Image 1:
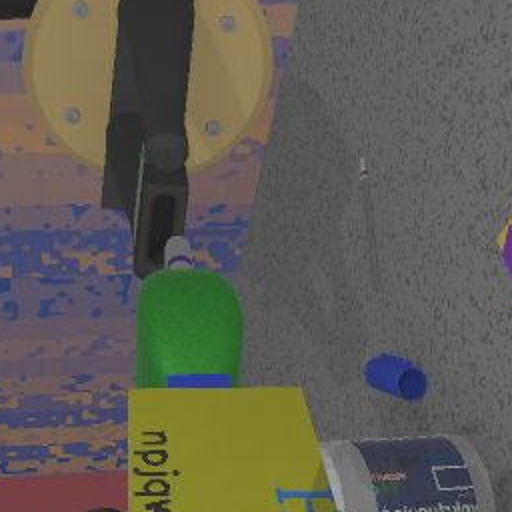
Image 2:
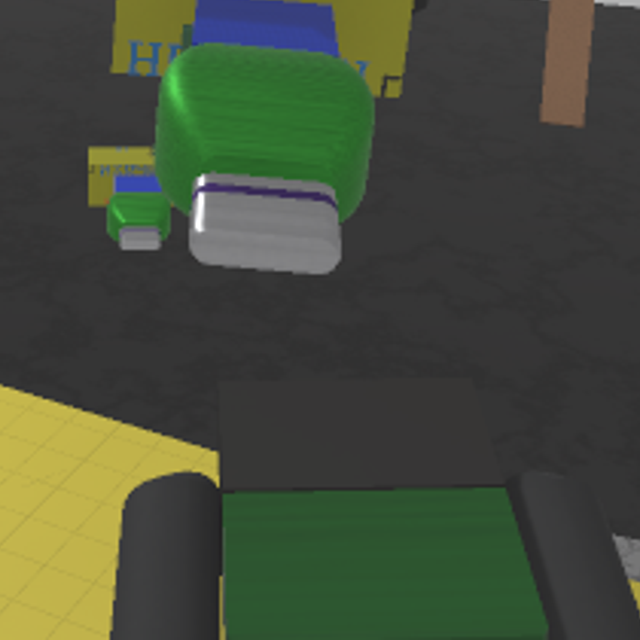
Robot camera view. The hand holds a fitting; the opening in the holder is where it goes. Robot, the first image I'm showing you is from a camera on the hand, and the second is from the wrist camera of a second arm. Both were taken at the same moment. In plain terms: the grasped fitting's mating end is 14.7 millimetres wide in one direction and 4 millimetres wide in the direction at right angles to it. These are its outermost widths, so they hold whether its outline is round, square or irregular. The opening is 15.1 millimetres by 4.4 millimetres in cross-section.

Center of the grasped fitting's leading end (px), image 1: (176, 272)
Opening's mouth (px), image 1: (161, 232)
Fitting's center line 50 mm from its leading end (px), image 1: (202, 497)
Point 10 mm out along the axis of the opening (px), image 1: (164, 255)
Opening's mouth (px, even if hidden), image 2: (343, 422)
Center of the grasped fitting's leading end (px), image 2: (265, 252)
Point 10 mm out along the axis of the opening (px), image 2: (330, 342)
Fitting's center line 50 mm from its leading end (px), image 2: (262, 41)
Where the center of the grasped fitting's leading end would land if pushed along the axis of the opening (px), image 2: (282, 432)
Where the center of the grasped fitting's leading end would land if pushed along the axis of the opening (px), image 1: (168, 210)

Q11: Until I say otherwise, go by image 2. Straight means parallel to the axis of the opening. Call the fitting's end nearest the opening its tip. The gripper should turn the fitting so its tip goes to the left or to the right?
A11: So the tip goes to the right.

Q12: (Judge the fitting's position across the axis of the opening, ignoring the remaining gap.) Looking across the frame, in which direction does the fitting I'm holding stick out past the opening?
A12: To the left.

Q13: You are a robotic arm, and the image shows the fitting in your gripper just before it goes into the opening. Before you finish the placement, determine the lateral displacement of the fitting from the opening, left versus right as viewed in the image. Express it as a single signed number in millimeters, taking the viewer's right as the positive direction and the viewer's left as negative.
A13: -4.7 mm

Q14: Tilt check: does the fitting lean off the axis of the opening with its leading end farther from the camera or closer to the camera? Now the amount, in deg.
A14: Closer, 1°

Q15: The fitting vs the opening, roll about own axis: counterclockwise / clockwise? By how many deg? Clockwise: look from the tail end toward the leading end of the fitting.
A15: Counterclockwise, 5°

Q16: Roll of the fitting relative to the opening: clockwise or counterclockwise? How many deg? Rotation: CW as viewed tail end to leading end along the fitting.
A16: Counterclockwise, 5°

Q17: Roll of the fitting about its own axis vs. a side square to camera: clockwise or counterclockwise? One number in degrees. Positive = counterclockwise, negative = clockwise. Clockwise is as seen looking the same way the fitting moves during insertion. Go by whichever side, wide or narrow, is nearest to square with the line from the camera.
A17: 6
